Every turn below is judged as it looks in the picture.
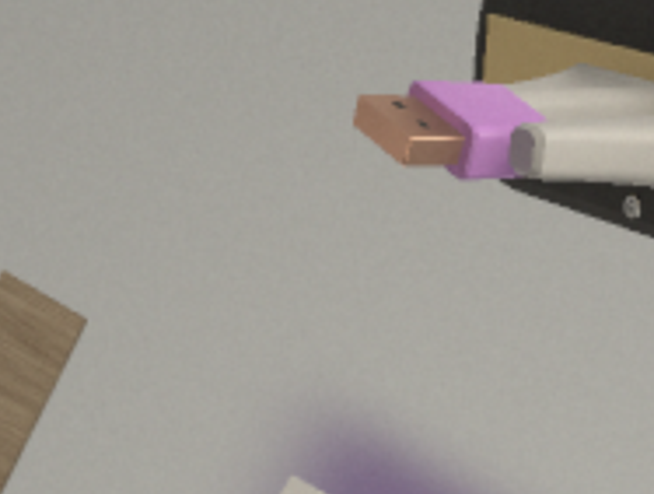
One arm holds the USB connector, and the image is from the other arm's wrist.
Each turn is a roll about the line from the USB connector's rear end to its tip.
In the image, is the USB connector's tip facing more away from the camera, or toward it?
toward
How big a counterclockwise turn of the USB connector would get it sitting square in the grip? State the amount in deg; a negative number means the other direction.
16
